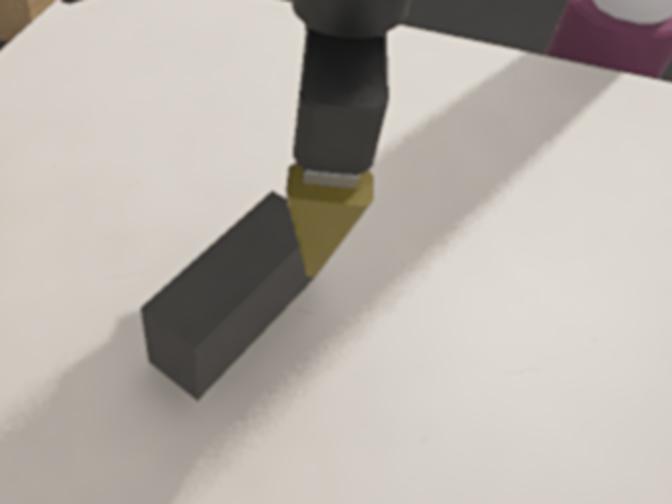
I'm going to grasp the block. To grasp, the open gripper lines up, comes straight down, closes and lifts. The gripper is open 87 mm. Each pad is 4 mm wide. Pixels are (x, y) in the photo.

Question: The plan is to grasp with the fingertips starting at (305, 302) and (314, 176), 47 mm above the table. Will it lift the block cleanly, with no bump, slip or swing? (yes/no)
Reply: no
